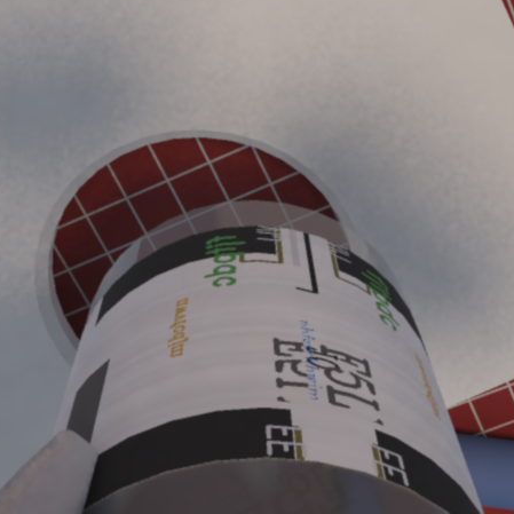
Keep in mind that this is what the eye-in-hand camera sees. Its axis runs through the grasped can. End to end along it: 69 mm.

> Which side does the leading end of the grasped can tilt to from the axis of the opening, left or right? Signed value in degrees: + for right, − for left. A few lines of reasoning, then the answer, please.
Leading end at (250, 344)
30 mm back along its center line: (254, 483)
If it were straight, that would be at (245, 480)
The difference has a component of 9.1 px right
At about 8.53 px/mm, that's 9.1 / 8.53 = 1.1 mm
Its rear end leans asin(1.1 / 30) = 2° that way, so its leading end points left
So: -2

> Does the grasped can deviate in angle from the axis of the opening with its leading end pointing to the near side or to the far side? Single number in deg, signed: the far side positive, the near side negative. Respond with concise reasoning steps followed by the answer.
Leading end at (250, 344)
30 mm back along its center line: (254, 483)
If it were straight, that would be at (245, 480)
The difference has a component of 2.3 px to the far side
At about 6.97 px/mm, that's 2.3 / 6.97 = 0.3 mm
Its rear end leans asin(0.3 / 30) = 1° that way, so its leading end points to the near side
So: -1

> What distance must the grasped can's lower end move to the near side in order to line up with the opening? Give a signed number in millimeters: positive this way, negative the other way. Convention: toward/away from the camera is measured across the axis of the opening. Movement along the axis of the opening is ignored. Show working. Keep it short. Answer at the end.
Leading end at (250, 344), opening at (200, 287)
Gap along the axis ≈ 31.1 mm
Pushed straight in, it lands at (253, 252)
Its miss has a component of 39.8 px to the near side
Scale that way ≈ 4.94 px/mm
Offset = 39.8 / 4.94 = 8.1 mm
So: -8.1
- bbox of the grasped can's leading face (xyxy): [101, 209, 398, 463]
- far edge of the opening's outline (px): (189, 416)
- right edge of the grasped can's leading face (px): (396, 354)
